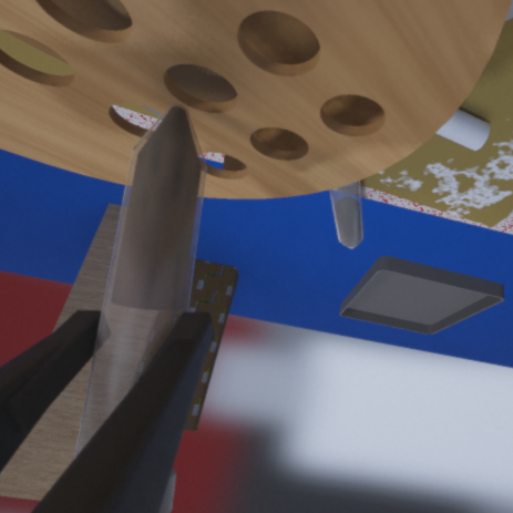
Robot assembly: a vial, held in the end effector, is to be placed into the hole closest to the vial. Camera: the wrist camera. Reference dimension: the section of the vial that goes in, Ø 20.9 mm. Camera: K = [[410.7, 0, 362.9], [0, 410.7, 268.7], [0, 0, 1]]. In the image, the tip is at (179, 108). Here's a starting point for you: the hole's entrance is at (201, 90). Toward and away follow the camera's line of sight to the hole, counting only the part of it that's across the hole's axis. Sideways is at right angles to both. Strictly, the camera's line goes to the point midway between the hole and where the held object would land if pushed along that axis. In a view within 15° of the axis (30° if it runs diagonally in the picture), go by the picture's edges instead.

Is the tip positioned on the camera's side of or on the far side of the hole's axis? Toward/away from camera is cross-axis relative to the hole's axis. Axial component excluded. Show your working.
Tip at (179, 108), hole at (201, 90)
Gap along the axis ≈ 3.9 mm
Pushed straight in, it lands at (181, 98)
Its miss has a component of 14.4 px away from the camera
Scale that way ≈ 1.87 px/mm
Offset = 14.4 / 1.87 = 7.7 mm
Answer: far side
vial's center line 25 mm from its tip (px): (167, 179)
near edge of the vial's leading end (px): (179, 103)
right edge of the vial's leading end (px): (187, 111)
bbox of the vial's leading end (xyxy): [170, 103, 187, 113]
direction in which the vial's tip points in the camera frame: [0.01, -0.96, 0.28]
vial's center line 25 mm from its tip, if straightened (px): (163, 179)
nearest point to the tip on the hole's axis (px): (199, 101)
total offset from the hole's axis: 9.3 mm
